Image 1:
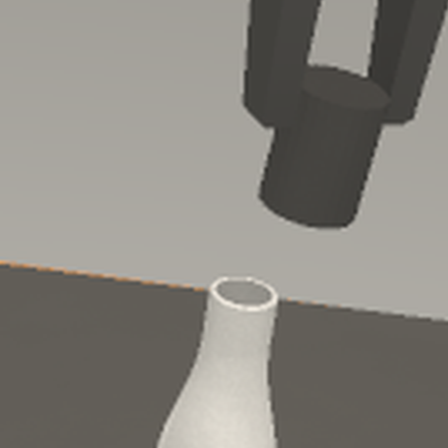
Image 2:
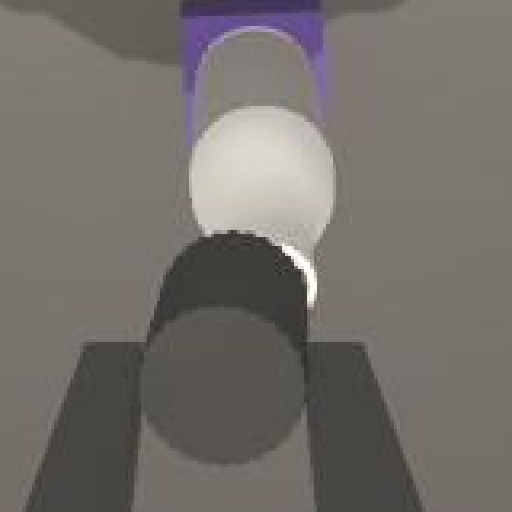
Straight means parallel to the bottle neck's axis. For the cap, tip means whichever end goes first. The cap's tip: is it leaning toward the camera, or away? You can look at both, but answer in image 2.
away
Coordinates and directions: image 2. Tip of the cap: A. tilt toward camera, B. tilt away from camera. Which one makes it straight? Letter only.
A
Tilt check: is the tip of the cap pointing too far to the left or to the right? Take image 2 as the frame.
right
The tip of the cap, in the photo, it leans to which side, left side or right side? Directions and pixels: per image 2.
right
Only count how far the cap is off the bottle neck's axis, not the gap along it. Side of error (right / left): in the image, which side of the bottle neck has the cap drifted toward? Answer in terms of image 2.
Left
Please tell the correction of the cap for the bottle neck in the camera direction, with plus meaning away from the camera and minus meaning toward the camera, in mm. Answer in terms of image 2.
+7.5 mm
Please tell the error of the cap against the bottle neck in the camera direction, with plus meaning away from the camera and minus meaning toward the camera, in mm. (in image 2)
-7.5 mm
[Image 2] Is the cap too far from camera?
No
